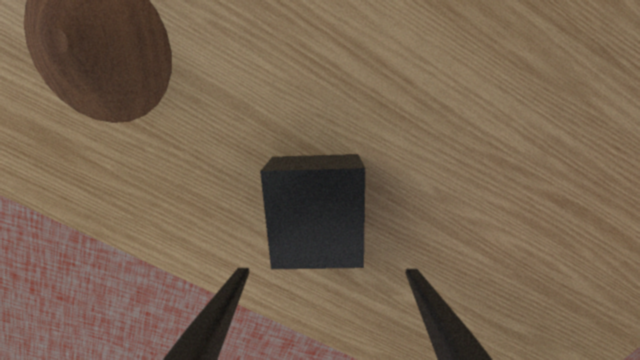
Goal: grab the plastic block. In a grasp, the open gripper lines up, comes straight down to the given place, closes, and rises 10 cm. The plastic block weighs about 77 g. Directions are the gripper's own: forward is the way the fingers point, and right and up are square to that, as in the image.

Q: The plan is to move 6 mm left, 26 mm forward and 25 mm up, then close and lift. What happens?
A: It's held firmly, and lifts cleanly.

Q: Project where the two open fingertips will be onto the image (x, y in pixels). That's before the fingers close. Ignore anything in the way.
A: (248, 204) and (385, 204)

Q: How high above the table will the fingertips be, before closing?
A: 15 mm
